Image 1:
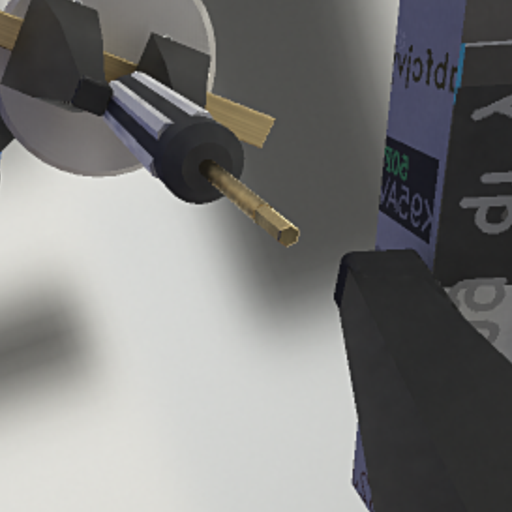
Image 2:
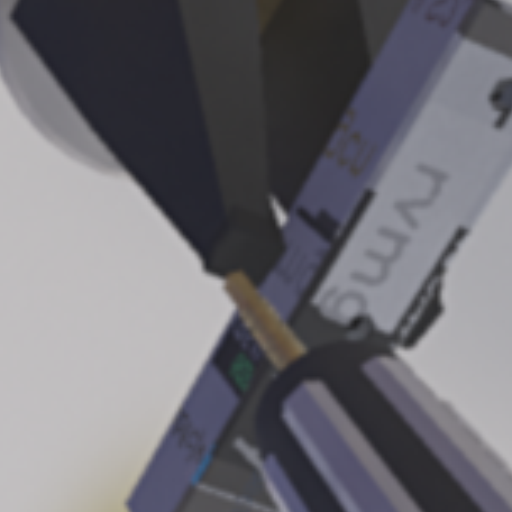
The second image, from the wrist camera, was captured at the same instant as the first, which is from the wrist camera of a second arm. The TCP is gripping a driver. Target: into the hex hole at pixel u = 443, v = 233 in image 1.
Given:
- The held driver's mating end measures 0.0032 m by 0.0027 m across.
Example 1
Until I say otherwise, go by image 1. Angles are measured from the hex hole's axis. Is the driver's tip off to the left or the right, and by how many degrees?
The right, 4°
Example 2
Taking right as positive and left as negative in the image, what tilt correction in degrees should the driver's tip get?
-4°
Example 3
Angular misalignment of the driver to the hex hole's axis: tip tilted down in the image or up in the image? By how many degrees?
0 deg
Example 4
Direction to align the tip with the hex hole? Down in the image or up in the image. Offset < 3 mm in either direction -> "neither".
neither
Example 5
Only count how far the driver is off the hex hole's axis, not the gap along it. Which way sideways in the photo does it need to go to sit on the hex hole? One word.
right
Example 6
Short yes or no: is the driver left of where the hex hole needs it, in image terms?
Yes
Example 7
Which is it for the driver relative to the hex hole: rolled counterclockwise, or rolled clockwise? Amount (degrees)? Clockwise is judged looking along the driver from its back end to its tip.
6 deg counterclockwise
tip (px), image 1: (289, 236)
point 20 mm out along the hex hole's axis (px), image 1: (379, 193)
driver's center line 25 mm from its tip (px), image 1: (232, 188)
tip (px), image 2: (235, 283)
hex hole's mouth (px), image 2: (360, 328)
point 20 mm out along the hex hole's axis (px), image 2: (422, 389)
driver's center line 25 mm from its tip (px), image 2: (288, 354)
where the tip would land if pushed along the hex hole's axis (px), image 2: (229, 276)
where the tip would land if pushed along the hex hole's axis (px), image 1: (295, 242)
